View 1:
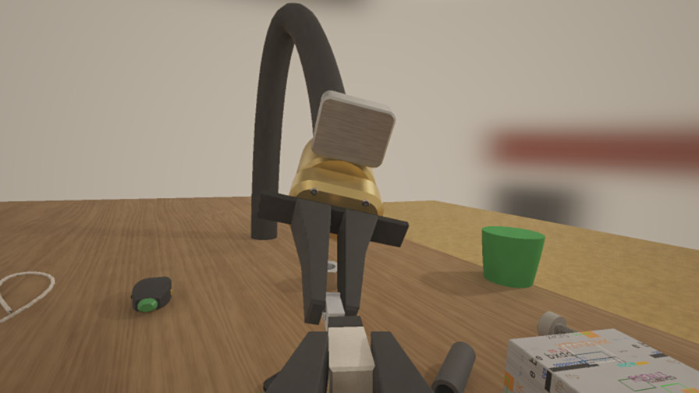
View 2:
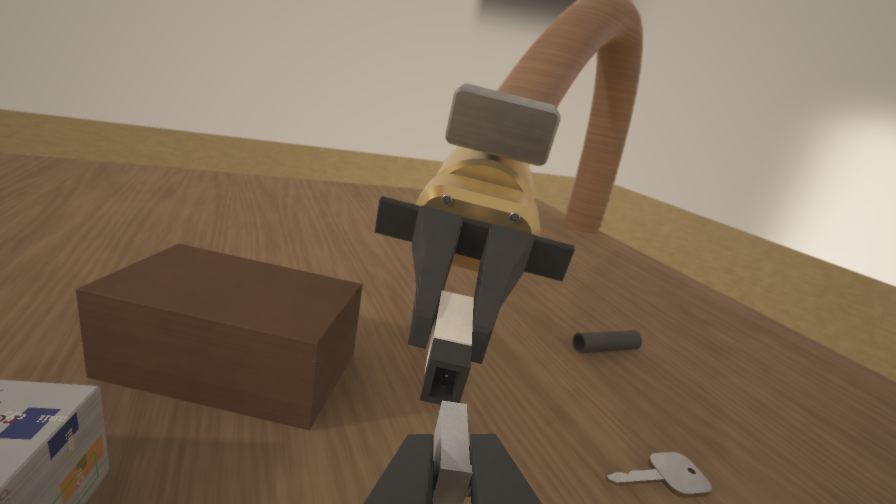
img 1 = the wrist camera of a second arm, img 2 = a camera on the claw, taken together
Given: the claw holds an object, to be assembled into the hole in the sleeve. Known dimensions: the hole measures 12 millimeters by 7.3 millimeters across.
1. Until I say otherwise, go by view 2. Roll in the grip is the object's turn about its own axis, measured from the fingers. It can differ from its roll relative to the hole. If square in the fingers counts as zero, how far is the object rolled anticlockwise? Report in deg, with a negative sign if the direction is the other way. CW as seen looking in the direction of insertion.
-11
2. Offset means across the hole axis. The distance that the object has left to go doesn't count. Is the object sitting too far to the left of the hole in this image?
No
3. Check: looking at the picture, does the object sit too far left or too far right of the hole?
Too far right
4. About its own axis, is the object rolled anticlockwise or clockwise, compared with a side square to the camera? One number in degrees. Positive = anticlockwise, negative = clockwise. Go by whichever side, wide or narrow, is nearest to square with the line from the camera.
-11
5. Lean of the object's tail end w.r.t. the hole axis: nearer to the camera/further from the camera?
Nearer
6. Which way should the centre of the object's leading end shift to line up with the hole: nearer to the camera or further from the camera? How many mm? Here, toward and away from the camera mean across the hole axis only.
Nearer, 0.5 mm
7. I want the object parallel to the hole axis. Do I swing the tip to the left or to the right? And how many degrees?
Right, 4°
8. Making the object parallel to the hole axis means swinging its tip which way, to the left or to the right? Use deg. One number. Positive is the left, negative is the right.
-4
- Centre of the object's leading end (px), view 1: (336, 327)
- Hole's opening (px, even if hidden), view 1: (344, 338)
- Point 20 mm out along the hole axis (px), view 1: (341, 319)
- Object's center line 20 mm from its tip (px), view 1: (332, 307)
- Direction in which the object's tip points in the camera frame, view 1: [0.13, 0.07, -0.99]
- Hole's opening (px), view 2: (444, 384)
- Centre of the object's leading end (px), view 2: (450, 417)
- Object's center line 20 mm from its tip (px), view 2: (450, 482)
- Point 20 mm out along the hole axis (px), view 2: (438, 441)
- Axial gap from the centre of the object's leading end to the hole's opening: 11.6 mm
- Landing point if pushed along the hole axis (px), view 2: (453, 386)
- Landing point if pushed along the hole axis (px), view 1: (337, 339)
